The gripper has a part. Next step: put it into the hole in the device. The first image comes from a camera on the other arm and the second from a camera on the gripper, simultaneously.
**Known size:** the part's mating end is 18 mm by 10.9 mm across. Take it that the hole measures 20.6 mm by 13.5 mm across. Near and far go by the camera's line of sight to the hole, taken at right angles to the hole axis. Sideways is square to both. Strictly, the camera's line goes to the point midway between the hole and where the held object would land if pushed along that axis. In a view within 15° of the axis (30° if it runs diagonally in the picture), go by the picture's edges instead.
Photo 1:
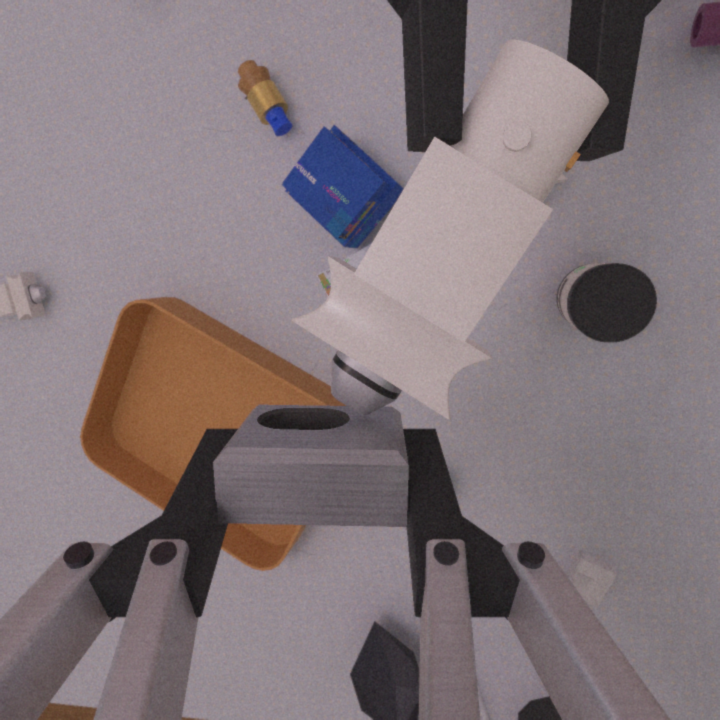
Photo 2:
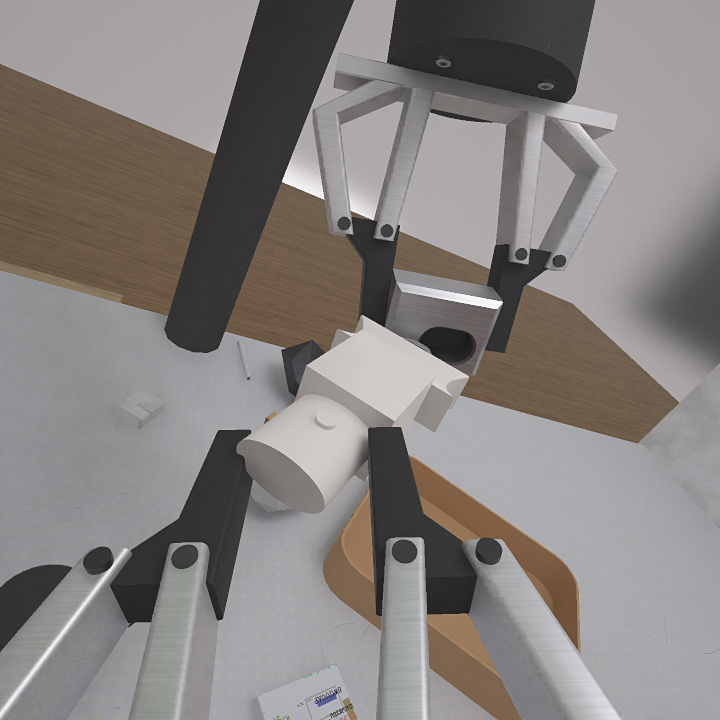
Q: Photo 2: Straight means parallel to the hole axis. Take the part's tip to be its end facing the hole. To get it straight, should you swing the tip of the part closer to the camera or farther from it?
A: closer
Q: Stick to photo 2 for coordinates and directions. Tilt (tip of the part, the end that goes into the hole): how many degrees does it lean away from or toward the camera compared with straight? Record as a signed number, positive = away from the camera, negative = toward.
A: 18°
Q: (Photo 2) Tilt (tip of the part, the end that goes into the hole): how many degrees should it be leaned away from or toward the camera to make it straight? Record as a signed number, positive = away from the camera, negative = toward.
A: -18°
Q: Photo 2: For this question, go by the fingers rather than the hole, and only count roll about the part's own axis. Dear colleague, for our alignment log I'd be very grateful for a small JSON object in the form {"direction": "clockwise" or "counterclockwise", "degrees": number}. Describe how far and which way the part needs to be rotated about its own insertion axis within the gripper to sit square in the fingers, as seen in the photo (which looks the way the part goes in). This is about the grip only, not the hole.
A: {"direction": "counterclockwise", "degrees": 21}
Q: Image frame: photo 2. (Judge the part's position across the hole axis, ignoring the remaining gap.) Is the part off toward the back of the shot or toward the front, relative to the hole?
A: Toward the front
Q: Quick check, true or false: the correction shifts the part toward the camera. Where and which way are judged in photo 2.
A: False
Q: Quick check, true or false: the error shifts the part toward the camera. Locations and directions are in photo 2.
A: True
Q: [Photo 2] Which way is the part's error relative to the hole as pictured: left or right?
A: Left
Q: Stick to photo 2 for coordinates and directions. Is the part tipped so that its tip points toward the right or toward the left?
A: Its tip points toward the right.
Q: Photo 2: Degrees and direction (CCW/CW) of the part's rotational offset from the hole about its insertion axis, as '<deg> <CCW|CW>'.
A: 8 CW
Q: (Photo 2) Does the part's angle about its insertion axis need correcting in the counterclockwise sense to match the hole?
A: Yes.
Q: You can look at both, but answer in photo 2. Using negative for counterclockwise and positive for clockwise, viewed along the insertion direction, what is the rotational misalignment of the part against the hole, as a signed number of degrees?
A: +8°
